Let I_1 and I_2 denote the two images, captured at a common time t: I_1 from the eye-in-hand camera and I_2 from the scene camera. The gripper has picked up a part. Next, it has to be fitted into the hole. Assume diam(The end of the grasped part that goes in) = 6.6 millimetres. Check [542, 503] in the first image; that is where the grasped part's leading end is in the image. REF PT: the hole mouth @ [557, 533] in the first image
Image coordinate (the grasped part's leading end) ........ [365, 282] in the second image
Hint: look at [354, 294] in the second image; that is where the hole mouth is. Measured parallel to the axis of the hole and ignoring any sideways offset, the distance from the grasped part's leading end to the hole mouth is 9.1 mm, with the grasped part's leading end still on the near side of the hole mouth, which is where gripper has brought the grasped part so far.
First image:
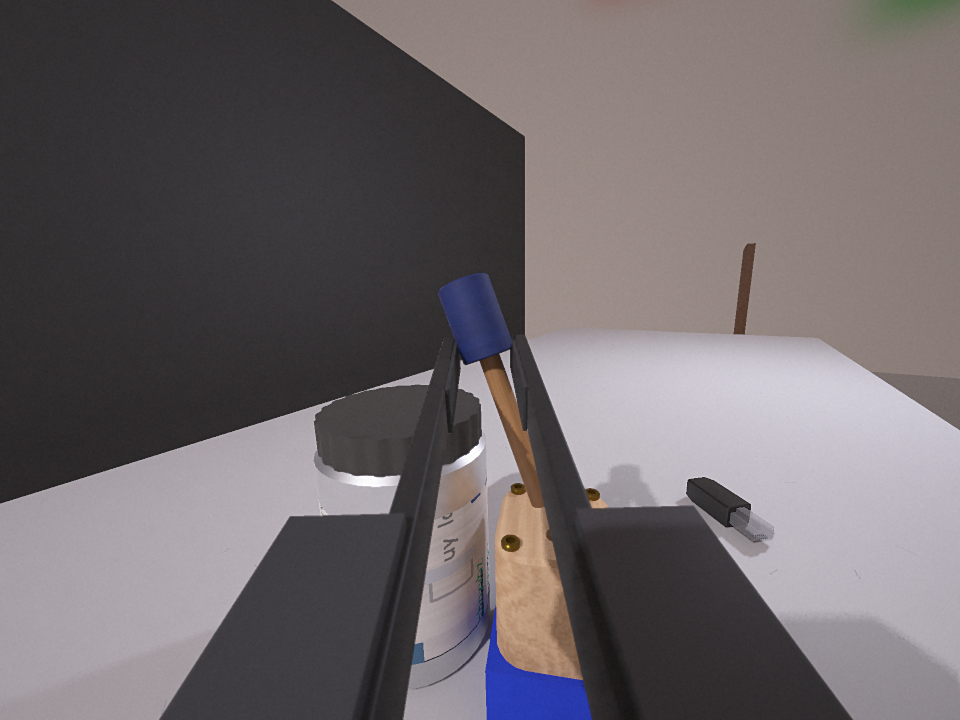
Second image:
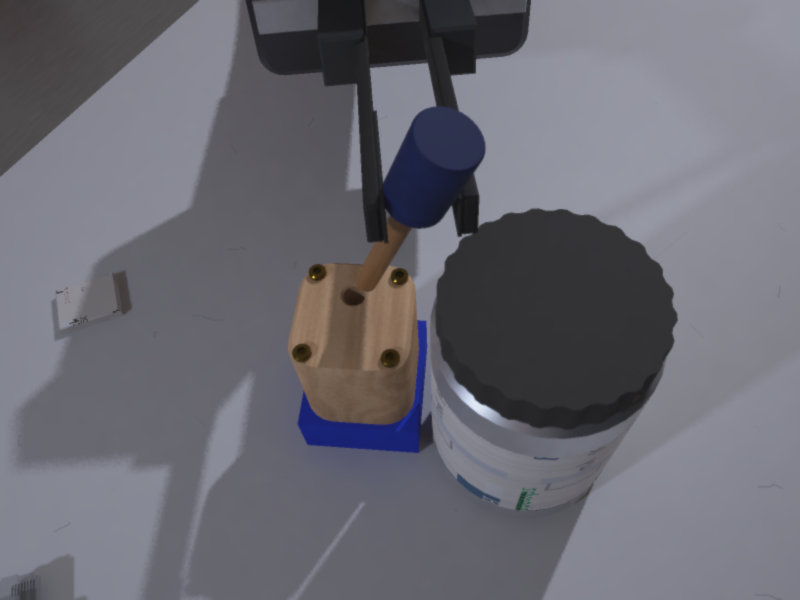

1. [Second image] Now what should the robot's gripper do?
Tilt the part's back end 17 deg left and 12 deg away from the camera, pivoting on its tip. Move the part 4.2 mm left and 2.4 mm away from the camera. Then push it straight in.
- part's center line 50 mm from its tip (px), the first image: [487, 352]
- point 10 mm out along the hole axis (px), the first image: [557, 504]
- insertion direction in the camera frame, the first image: [0.03, 0.98, 0.20]
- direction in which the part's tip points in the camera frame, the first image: [0.34, 0.94, 0.02]
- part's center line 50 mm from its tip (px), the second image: [415, 195]
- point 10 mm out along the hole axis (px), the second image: [350, 276]
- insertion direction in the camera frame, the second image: [0.05, 0.53, 0.85]
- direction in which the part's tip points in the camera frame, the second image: [-0.29, 0.38, 0.88]
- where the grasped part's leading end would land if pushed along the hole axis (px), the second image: [368, 298]
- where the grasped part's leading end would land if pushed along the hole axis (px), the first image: [541, 529]
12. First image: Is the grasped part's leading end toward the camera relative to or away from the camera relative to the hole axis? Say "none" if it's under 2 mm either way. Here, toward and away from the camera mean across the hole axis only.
none
